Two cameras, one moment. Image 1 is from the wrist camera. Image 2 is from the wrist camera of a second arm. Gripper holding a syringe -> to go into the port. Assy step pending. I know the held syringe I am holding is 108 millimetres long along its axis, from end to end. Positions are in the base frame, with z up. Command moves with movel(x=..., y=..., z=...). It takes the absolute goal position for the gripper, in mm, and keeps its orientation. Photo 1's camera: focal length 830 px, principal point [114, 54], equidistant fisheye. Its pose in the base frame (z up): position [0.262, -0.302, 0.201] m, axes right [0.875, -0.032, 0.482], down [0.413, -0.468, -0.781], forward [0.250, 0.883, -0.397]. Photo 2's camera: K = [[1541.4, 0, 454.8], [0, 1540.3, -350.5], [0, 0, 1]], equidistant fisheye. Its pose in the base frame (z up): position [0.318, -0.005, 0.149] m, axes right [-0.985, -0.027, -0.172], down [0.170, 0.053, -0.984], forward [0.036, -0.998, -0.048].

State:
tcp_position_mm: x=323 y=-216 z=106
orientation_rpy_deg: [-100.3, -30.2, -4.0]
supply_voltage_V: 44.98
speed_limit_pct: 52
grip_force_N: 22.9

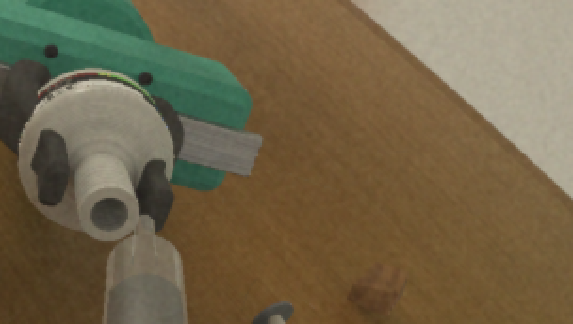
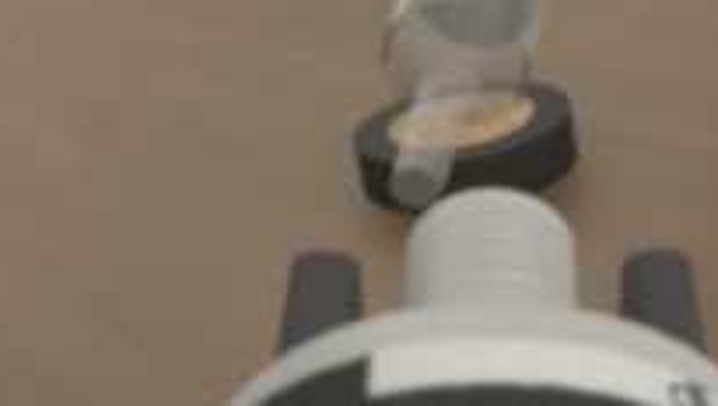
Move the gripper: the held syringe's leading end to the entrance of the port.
movel(x=317, y=-210, z=100)
